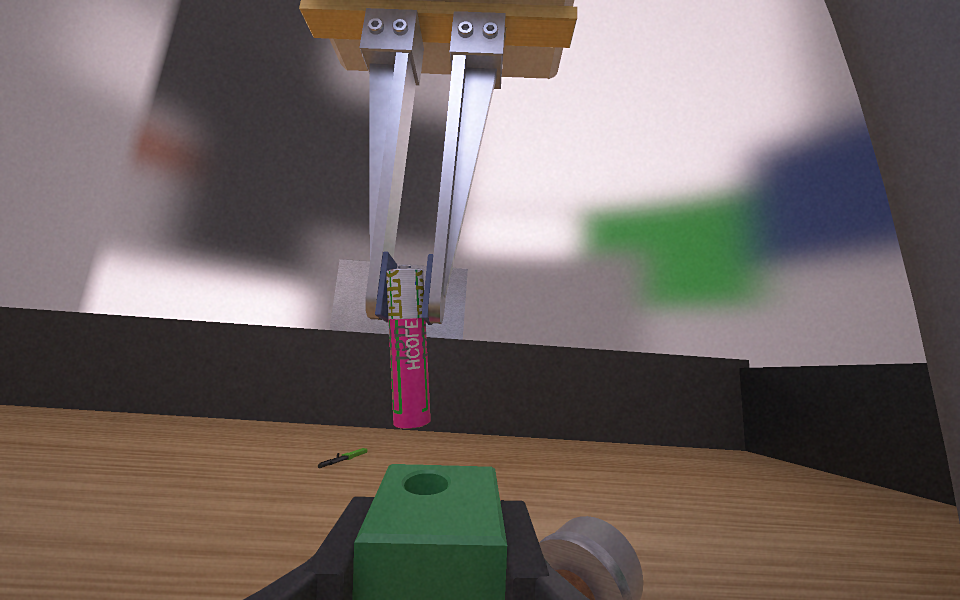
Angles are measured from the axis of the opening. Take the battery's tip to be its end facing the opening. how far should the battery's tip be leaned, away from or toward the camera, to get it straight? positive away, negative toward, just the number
+3°
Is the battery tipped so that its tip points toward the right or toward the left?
Its tip points toward the right.
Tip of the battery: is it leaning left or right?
Right.
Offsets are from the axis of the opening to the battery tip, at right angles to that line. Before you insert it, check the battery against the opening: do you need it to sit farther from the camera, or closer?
Closer
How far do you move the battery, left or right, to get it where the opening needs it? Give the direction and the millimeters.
4.5 mm right
